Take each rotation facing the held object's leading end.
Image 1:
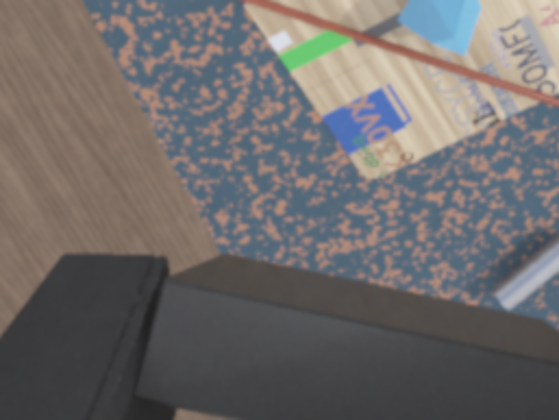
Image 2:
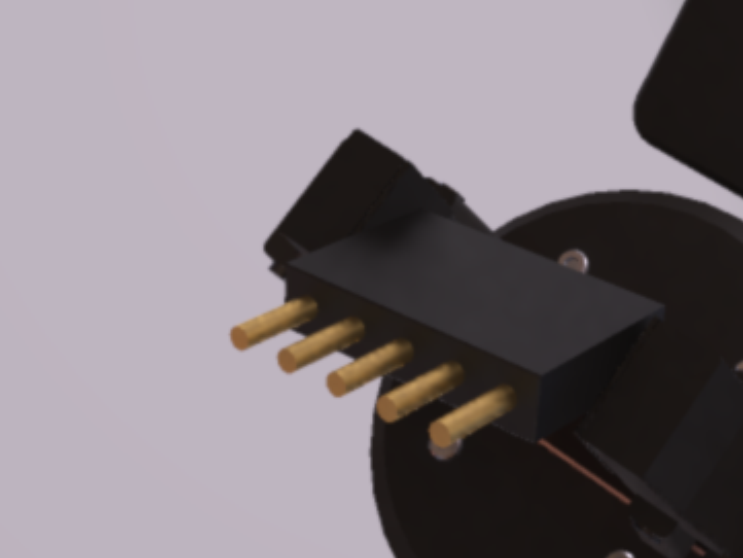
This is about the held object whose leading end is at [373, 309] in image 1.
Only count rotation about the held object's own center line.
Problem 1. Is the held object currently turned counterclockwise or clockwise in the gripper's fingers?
counterclockwise
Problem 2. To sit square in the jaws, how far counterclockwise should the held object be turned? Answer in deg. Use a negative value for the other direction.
-10
